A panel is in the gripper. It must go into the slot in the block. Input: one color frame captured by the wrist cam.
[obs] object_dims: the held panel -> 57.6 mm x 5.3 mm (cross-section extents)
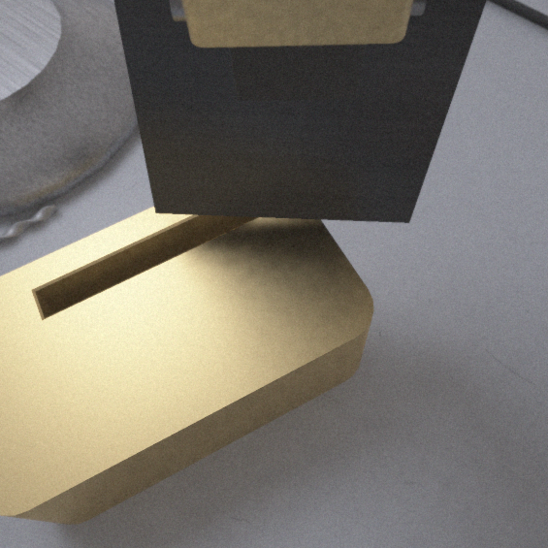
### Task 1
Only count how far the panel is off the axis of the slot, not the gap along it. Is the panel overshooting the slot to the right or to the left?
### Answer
right

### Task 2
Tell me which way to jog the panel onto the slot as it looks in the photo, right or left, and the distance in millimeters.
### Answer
Left, 29.7 millimeters

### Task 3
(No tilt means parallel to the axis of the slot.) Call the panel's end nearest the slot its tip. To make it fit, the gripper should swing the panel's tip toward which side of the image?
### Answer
Right

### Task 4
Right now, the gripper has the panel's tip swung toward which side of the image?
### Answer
Left

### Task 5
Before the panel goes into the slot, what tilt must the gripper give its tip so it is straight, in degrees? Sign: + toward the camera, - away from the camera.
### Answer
-8°

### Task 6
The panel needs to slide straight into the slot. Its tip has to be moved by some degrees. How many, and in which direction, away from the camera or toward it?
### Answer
8 degrees, away from the camera.

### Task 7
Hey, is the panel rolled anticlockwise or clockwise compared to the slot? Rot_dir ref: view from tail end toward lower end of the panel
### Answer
clockwise

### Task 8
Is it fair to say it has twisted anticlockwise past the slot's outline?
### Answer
No

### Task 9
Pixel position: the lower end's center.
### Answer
(282, 210)

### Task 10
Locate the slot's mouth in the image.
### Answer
(159, 247)

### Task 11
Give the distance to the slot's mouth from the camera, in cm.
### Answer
13.3 cm

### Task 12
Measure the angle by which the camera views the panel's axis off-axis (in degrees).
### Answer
43°

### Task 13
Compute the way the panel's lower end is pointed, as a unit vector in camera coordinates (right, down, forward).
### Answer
[-0.03, 0.59, 0.80]

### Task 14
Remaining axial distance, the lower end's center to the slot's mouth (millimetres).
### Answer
4.0 mm

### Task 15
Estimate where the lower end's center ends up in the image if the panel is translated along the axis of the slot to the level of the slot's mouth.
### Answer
(283, 219)
